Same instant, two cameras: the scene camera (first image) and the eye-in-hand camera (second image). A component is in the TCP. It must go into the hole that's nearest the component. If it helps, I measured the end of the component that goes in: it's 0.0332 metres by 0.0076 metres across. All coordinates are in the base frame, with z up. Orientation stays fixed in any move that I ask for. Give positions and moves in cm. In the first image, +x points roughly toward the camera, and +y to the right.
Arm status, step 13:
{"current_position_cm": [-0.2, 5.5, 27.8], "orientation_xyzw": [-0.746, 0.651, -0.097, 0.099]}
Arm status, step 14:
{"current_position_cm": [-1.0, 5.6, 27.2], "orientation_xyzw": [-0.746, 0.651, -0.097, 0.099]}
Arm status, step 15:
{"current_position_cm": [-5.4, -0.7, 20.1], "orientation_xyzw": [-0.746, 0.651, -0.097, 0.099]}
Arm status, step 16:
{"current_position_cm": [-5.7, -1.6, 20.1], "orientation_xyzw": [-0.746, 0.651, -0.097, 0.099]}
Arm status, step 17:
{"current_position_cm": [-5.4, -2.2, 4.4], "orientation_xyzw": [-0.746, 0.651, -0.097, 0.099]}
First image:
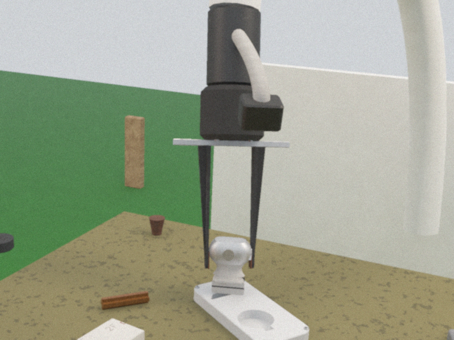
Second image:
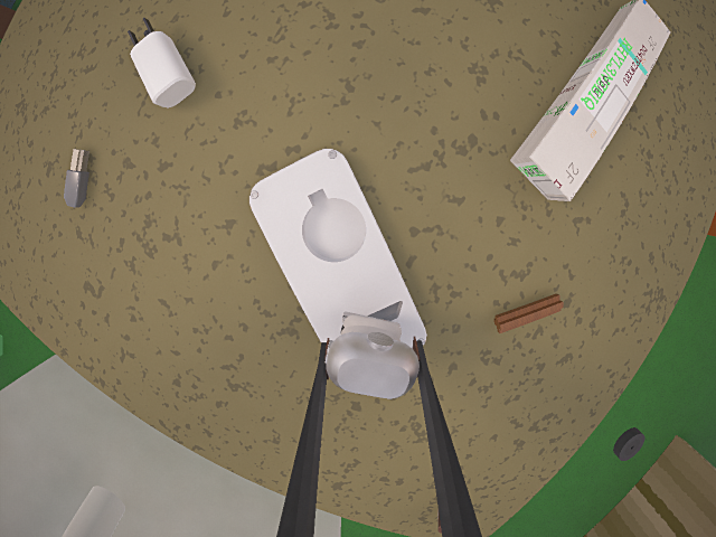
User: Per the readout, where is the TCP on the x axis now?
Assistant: -5.4 cm
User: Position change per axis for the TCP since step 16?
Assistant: [0.3, -0.6, -15.7]
